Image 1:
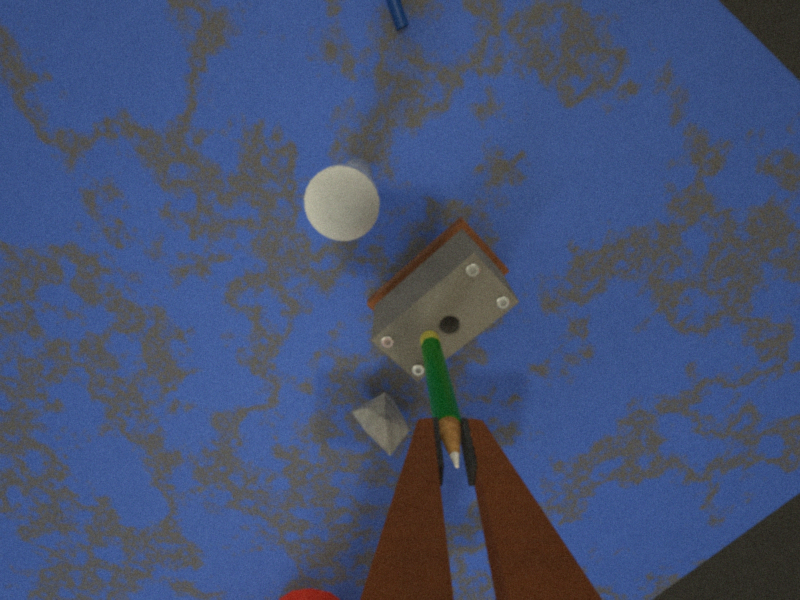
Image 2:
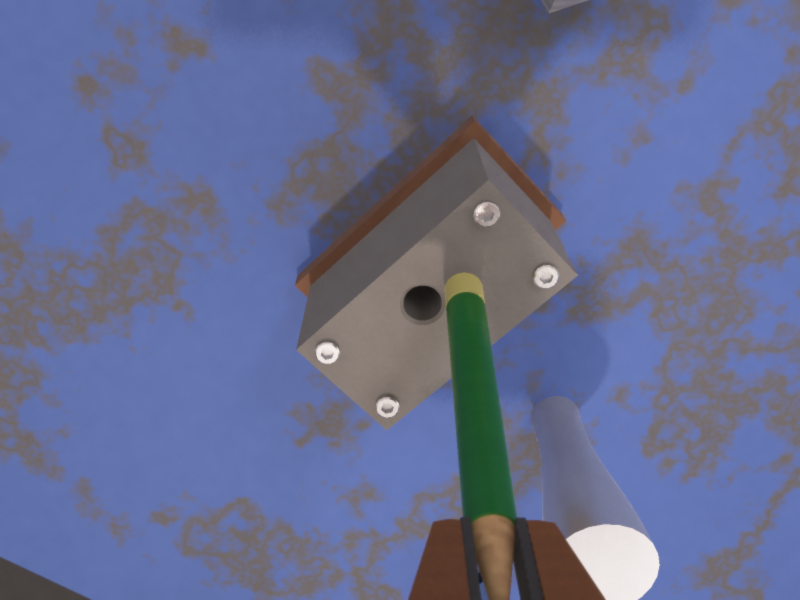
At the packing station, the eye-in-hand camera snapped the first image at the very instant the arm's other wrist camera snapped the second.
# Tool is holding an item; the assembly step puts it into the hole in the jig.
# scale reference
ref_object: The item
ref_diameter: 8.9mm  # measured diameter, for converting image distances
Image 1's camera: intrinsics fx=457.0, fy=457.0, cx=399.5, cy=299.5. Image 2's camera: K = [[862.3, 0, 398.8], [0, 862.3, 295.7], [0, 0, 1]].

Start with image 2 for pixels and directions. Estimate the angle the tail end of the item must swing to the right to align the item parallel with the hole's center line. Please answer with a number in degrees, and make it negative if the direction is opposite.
2
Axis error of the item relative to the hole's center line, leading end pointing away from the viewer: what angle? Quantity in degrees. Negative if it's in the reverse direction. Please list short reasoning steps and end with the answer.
If it were straight, the item would be seen about 24° from end-on
It's seen about 32° from end-on
Its tail end leans 32 - 24 = 8° away from the viewer, so its leading end points toward the viewer
So: -8
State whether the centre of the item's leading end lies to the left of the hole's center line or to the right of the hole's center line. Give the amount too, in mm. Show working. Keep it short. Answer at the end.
Leading end at (463, 286), hole at (422, 304)
Gap along the axis ≈ 2.2 mm
Pushed straight in, it lands at (462, 283)
Its miss has a component of 42.3 px to the right
Scale that way ≈ 4.19 px/mm
Offset = 42.3 / 4.19 = 10.1 mm
So: Right, 10.1 mm
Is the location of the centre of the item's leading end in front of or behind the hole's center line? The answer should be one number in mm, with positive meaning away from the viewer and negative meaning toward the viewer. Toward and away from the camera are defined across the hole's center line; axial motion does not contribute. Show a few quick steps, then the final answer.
Image 2: leading end at (463, 286), hole at (422, 304)
Image 1: leading end at (429, 338), hole at (449, 325)
Let g be the gap along the axis, d the offset away from image 2's camera, and s the offset to the right in image 2
s ≈ 10.1 mm
In image 2 it looks -3.5 mm out along the axis: 0.42 g + 0.91 d - 0.05 s = -3.5
In image 1 it looks 3.8 mm out along the axis: 0.47 g - 0.88 d - 0.09 s = 3.8
Solving: g = 2.1 mm, d = -4.2 mm
So: -4.2
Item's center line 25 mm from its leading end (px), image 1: (434, 360)
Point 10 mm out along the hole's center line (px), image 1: (452, 336)
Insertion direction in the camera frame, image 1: [-0.01, -0.41, 0.91]
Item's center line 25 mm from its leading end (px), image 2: (470, 348)
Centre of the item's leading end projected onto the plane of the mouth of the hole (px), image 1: (429, 336)
